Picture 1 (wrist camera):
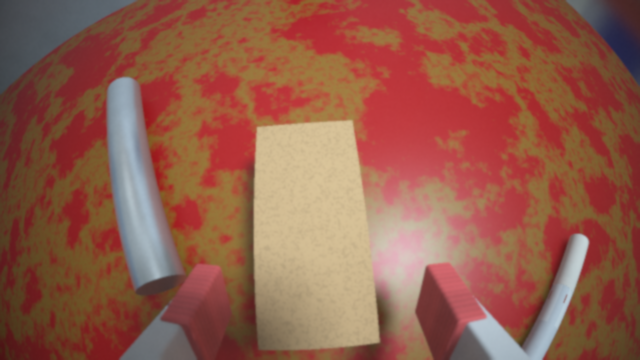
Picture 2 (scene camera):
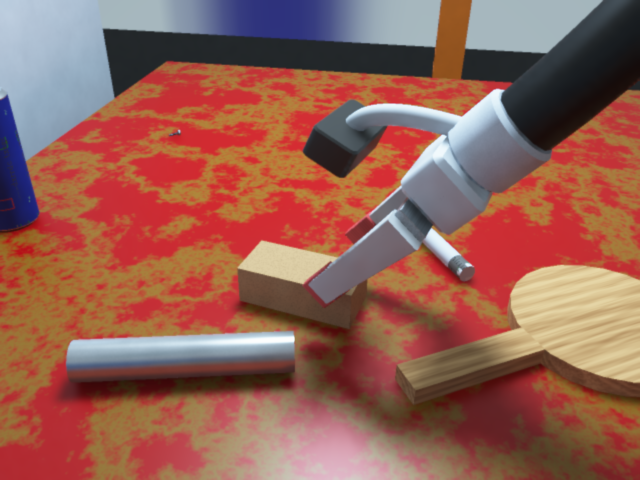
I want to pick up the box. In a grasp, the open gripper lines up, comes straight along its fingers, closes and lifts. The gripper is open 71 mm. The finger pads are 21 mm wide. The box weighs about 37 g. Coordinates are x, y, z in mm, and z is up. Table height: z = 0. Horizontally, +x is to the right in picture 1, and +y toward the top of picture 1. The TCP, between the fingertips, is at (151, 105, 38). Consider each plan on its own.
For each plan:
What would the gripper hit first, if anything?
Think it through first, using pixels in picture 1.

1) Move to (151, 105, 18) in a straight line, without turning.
Path of the gripper's tip: (323, 295) to (323, 294)
Height above the table: 38 mm to 18 mm
Nothing is in the way.
Answer: Nothing

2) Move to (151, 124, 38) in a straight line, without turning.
Path of the gripper's tip: (323, 295) to (322, 244)
Height above the table: 38 mm to 38 mm
Nothing is in the way.
Answer: Nothing
